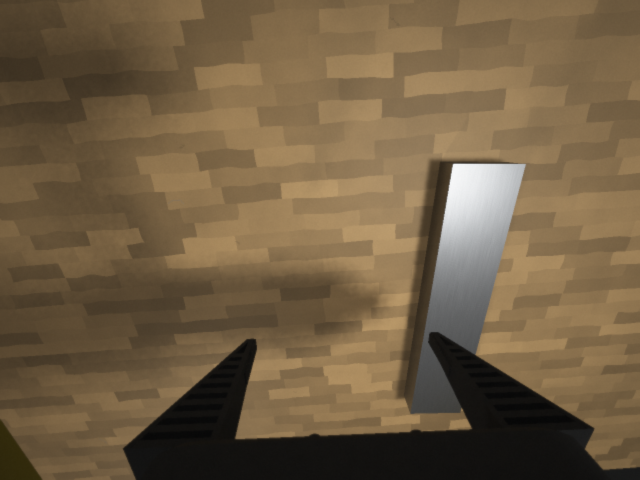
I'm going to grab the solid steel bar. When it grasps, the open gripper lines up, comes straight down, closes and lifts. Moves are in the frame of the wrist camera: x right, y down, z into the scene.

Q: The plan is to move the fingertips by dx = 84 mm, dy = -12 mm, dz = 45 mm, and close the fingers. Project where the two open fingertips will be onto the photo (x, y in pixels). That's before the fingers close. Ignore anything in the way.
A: (379, 305) and (513, 301)

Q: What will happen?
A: It's held firmly, and lifts cleanly.

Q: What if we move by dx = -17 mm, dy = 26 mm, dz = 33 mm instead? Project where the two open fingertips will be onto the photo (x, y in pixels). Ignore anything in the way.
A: (243, 362) and (386, 357)

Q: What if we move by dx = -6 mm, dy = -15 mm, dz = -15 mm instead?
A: (239, 326) and (428, 320)

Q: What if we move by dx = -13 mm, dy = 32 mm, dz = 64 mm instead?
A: (259, 352) and (382, 348)

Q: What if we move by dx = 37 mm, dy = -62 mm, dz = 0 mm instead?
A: (317, 240) and (488, 234)

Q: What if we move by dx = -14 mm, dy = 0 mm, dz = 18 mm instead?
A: (242, 333) and (396, 327)

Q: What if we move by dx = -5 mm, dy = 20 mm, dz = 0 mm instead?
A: (248, 377) and (420, 370)

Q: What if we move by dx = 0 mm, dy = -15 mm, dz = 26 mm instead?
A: (265, 307) and (413, 302)
